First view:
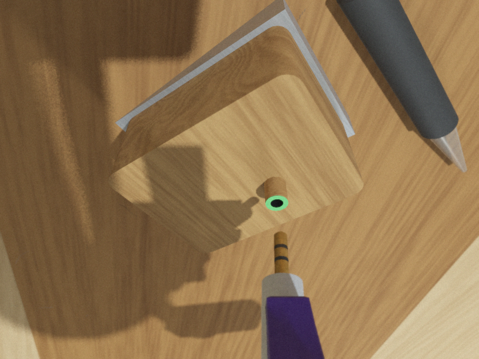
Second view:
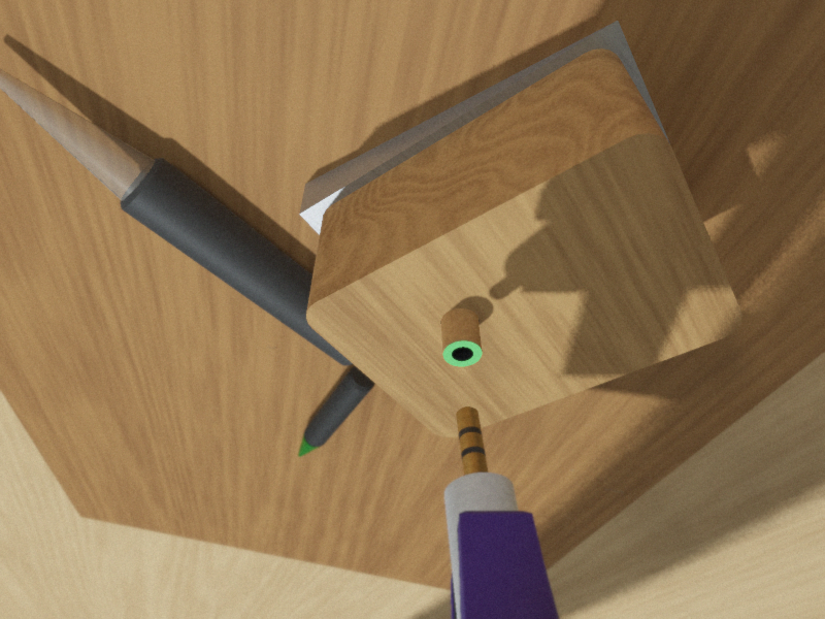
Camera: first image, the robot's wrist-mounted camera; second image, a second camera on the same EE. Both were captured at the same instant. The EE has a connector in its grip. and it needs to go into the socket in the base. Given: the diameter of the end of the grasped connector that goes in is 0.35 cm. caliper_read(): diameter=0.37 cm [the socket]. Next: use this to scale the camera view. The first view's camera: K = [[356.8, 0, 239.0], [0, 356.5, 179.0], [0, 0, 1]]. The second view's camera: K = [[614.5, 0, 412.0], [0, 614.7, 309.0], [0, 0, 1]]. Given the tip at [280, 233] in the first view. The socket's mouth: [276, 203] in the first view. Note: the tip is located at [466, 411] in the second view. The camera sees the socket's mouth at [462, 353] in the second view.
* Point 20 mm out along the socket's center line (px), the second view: [470, 458]
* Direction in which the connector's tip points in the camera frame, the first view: [0.05, -0.73, 0.68]
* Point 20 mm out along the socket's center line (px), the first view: [283, 263]
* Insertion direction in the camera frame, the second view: [0.00, -0.70, 0.71]
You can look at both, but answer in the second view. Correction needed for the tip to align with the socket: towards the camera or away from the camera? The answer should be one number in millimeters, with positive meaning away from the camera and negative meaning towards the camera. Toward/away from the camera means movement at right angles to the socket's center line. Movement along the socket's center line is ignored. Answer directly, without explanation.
-1
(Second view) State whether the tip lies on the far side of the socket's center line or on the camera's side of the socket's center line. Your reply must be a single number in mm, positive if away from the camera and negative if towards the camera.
1
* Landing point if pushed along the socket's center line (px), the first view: [277, 201]
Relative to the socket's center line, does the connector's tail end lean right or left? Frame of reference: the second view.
Right
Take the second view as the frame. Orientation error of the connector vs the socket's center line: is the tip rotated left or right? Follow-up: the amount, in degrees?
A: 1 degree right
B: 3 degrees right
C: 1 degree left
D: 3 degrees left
D
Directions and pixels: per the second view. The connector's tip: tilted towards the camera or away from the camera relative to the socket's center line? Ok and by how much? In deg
Away, 2 degrees
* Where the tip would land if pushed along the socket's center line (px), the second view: [462, 356]
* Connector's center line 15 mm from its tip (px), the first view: [282, 286]
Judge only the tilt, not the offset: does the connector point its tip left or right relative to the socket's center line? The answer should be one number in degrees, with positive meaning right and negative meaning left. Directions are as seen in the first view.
3
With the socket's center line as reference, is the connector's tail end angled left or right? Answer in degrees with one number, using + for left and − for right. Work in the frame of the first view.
3
